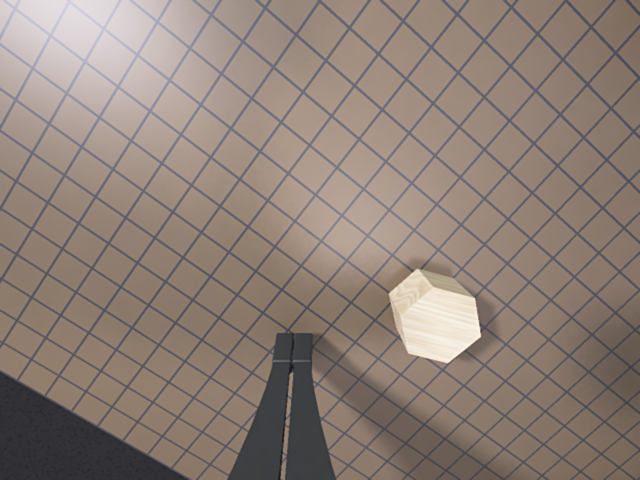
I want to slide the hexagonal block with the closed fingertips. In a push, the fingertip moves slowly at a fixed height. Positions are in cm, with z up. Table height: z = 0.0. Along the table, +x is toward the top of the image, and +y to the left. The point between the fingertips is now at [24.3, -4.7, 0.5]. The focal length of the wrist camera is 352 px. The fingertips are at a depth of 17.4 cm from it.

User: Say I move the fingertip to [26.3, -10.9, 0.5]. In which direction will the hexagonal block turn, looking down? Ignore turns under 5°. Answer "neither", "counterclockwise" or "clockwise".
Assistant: clockwise

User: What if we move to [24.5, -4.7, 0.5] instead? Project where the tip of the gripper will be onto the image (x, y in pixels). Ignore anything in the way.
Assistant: [294, 335]
